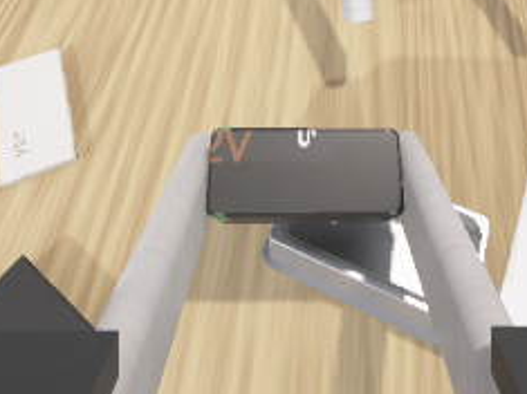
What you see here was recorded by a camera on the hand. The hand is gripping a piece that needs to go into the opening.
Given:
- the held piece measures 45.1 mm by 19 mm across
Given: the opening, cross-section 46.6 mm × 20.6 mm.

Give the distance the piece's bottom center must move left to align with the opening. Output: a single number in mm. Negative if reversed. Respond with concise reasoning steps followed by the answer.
Bottom at (303, 183), opening at (380, 227)
Gap along the axis ≈ 3.9 mm
Pushed straight in, it lands at (302, 189)
Its miss has a component of 82.9 px left
Scale that way ≈ 3.75 px/mm
Offset = 82.9 / 3.75 = 22.1 mm
=> -22.1
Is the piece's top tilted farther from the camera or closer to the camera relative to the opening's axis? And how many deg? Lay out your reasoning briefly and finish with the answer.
If it were straight, the piece would be seen about 21° from end-on
It's seen about 6° from end-on
Its top leans 21 - 6 = 15° closer to the camera, so its bottom points farther from the camera
=> Closer, 15°
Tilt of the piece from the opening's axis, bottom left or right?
Left
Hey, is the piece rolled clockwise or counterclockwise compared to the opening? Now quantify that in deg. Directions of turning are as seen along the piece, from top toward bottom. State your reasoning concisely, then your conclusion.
Across its bottom, its midline runs from (222, 183) to (382, 183)
Matched to the opening, that would run from (231, 150) to (378, 218)
So it's rolled about 23° counterclockwise
=> Counterclockwise, 23°
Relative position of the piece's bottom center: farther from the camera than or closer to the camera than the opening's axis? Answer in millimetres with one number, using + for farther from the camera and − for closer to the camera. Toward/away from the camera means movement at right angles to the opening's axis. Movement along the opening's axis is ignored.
5.2
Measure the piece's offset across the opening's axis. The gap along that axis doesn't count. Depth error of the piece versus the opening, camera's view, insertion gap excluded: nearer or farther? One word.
farther
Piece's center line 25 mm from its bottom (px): (305, 171)
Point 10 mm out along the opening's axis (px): (384, 214)
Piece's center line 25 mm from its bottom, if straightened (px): (304, 142)
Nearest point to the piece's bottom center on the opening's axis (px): (382, 222)
